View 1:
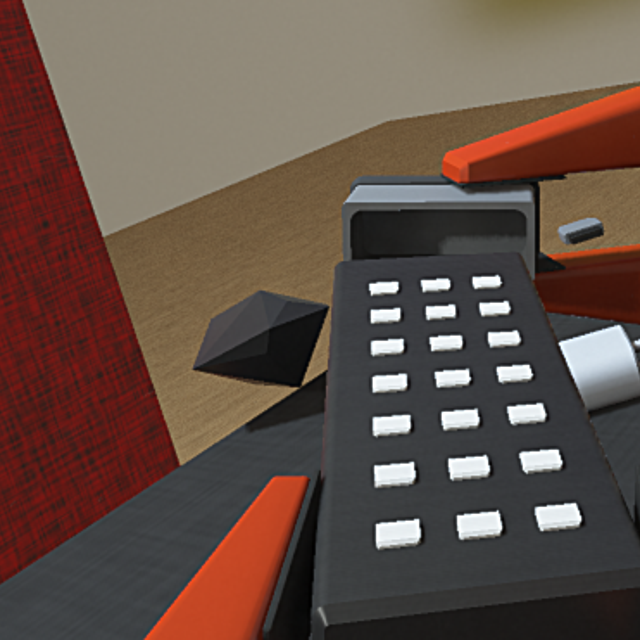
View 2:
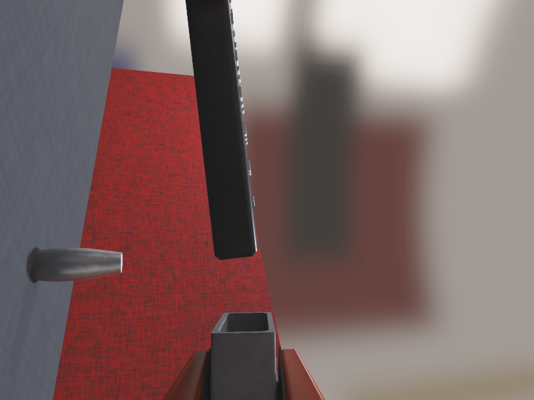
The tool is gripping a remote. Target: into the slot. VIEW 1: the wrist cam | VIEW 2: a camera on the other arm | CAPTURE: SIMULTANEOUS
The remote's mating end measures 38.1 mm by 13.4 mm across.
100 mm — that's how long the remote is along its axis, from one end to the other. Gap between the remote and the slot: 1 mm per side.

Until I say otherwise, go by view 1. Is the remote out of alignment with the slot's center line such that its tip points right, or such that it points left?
Left
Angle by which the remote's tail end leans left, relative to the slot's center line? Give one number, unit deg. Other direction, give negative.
-9.9
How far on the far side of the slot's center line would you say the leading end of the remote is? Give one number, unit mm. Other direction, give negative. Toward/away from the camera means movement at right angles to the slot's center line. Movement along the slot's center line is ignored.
2
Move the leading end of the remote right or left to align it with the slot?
Left
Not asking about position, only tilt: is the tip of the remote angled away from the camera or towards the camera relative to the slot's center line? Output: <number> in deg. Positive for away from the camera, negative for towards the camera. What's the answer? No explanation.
-3.2
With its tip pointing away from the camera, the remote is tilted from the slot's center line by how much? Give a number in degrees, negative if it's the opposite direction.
-3.2
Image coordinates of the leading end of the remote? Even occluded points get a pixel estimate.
[430, 284]
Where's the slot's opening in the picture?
[439, 242]
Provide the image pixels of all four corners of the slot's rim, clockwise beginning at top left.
[349, 209], [527, 209], [527, 275], [351, 276]
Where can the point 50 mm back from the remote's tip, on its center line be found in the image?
[451, 409]
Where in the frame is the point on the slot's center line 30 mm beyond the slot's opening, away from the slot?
[427, 282]
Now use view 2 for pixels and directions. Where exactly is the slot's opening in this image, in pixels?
[245, 320]
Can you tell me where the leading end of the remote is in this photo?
[238, 250]
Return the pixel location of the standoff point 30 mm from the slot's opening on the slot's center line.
[245, 234]
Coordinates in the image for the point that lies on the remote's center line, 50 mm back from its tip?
[222, 111]
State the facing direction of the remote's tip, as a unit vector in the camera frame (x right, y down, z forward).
[0.11, 0.99, 0.00]
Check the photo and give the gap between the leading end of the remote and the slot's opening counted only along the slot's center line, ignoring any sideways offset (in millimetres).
24 mm
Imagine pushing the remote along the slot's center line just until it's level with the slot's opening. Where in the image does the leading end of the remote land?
[239, 321]
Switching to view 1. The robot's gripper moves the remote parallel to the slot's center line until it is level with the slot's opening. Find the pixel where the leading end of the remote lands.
[439, 252]
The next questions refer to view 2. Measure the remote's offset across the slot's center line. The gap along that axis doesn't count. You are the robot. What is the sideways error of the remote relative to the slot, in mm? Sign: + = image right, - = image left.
-2 mm
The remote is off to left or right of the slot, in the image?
Left
